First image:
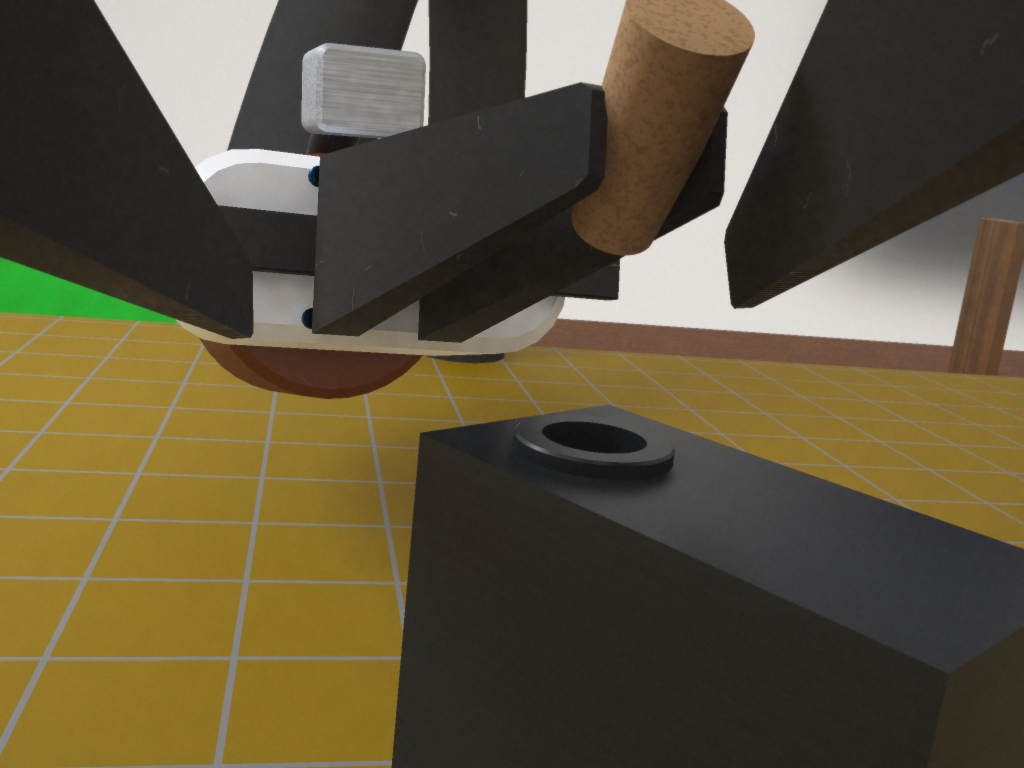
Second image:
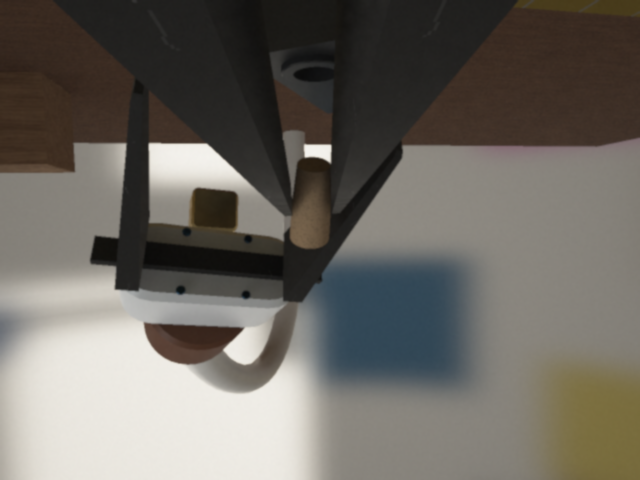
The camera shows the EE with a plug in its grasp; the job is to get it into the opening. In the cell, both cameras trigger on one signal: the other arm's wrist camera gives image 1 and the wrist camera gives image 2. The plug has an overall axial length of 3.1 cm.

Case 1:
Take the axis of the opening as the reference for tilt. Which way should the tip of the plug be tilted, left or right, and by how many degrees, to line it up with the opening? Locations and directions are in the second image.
Left, 5 degrees
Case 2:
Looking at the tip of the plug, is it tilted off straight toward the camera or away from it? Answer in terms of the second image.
Toward
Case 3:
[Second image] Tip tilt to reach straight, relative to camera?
35° away from the camera.
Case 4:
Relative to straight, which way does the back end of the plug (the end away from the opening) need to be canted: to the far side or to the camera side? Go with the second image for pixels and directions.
Camera side
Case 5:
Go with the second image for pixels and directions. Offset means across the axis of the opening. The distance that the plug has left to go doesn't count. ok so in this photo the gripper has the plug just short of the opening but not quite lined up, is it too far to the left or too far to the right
too far to the left
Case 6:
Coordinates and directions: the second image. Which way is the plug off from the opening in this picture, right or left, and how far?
Left, 1 mm
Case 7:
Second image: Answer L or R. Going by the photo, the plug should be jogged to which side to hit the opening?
R
